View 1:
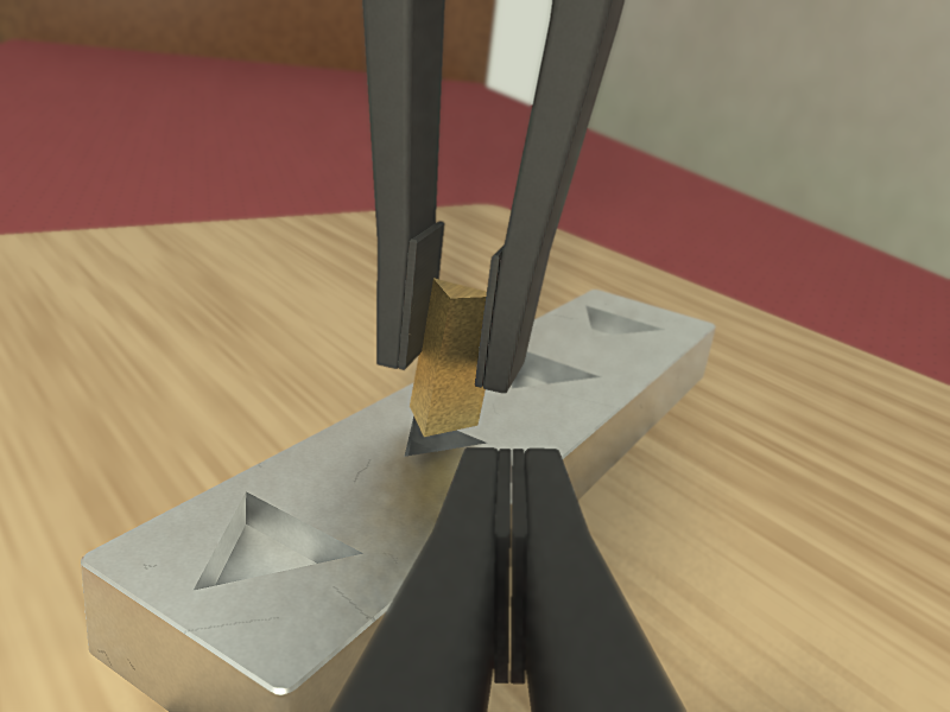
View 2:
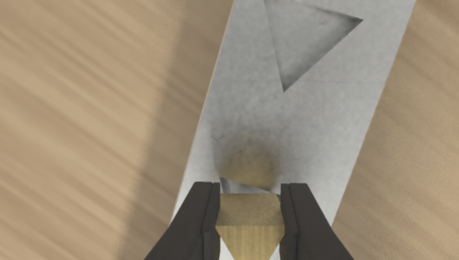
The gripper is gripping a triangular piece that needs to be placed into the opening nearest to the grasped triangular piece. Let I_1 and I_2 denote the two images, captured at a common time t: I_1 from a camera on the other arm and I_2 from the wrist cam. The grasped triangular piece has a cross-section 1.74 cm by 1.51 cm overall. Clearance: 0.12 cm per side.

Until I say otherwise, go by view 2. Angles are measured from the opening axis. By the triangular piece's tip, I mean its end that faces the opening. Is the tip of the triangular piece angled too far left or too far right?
Too far left
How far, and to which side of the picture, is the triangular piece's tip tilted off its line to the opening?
2.5° to the left
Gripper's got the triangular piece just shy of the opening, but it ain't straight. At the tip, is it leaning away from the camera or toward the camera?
Away
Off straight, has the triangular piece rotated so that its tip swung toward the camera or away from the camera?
Away from the camera
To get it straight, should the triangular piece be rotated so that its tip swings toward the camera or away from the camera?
Toward the camera
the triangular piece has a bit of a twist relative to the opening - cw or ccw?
ccw
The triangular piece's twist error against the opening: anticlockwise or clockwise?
The twist error is anticlockwise.
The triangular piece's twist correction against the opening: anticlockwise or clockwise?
The twist correction is clockwise.
